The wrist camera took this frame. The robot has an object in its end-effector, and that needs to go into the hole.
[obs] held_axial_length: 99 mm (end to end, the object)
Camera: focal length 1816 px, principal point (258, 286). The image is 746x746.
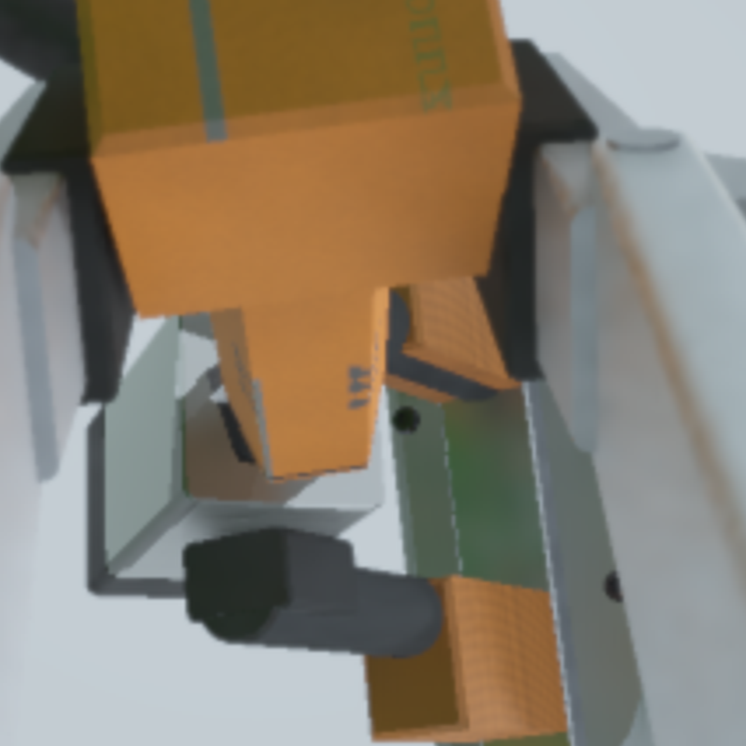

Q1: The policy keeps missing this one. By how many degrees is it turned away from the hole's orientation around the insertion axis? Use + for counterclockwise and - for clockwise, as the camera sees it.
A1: 4.7°

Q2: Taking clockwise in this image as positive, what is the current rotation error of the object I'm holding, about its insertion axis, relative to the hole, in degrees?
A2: -4.7°

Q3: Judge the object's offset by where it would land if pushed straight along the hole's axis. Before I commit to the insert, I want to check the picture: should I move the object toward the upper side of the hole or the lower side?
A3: Move it toward the upper side in the picture.

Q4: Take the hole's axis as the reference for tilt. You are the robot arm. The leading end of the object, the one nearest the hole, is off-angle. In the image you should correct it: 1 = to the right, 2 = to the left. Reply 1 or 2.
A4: 2

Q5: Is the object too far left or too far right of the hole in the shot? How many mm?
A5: Left, 1 mm

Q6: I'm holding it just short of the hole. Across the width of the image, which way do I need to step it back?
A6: To the right.

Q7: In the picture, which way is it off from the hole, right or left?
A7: left
